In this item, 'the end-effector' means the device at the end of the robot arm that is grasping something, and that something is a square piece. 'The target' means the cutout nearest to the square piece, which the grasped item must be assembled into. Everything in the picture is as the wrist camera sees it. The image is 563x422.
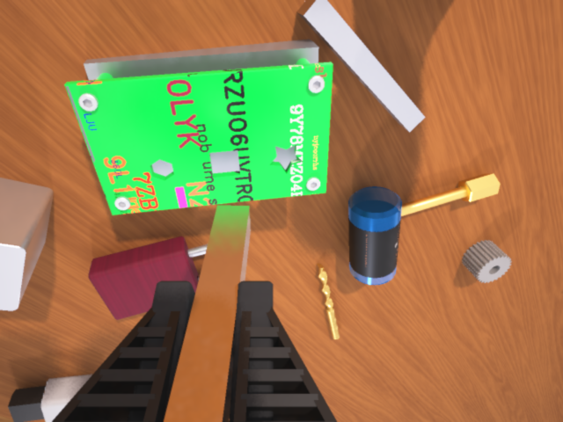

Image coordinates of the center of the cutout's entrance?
(225, 164)

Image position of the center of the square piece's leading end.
(234, 218)

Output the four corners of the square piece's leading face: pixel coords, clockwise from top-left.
(217, 205), (249, 205), (250, 230), (219, 230)

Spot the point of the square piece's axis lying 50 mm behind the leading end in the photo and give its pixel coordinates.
(204, 390)

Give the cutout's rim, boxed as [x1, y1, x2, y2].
[209, 150, 240, 177]

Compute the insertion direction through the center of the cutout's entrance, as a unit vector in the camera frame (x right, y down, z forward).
[-0.13, -0.57, 0.81]

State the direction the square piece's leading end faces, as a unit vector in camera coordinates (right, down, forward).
[0.02, -0.58, 0.81]

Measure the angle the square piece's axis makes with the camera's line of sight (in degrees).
38 degrees

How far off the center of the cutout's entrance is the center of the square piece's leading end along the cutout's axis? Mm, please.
30.9 mm

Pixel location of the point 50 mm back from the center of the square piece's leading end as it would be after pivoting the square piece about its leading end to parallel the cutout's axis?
(246, 387)

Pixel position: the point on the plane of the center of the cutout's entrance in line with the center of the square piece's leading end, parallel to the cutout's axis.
(230, 166)

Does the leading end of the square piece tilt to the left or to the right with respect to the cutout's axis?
right

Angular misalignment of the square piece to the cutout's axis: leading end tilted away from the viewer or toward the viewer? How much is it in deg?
toward, 1 degree

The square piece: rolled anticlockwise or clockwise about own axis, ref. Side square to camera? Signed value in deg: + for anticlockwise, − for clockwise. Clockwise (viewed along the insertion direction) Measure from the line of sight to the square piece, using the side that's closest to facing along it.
11

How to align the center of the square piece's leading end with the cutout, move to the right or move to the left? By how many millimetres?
left, 1.9 mm

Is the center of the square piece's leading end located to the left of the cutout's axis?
no
